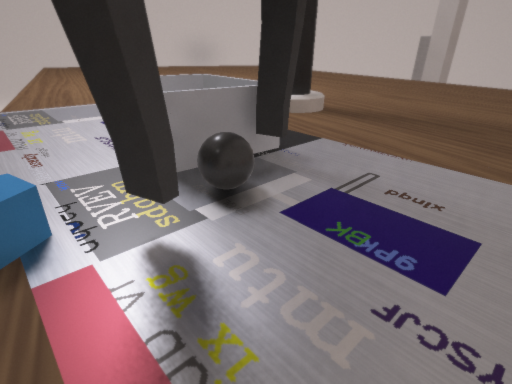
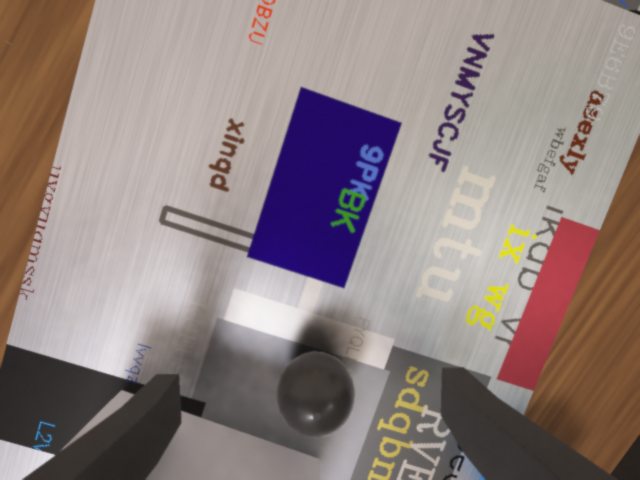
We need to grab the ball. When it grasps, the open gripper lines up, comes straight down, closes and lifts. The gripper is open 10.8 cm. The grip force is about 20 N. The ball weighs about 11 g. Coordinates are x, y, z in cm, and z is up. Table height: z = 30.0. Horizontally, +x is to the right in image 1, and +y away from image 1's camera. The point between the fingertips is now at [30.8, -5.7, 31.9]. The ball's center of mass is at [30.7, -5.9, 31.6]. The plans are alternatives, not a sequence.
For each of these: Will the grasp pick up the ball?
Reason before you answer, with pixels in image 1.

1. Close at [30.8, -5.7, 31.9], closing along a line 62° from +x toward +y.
Open fingertips: [160, 190] and [268, 135]
Their height above the table: 1.9 cm
Way in: clear.
The fingers overlap it by 1.4 cm from their tips.
Width at the pads: 3.2 cm
Once gripped, the pads press on it about 10° from head-on.
Weight: about 11 g
Center of mass: [226, 160], 0.1 cm horizontally from the middle of where it's gripped
The pads can hold that.
Answer: Yes.

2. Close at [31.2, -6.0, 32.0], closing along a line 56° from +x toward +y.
Open fingertips: [157, 187] and [280, 136]
Their height above the table: 2.0 cm
Way in: clear.
The fingers overlap it by 1.3 cm from their tips.
Width at the pads: 3.1 cm
Once gripped, the pads press on it about 10° from head-on.
Weight: about 11 g
Center of mass: [226, 160], 0.4 cm horizontally from the middle of where it's gripped
The pads can hold that.
Answer: Yes.
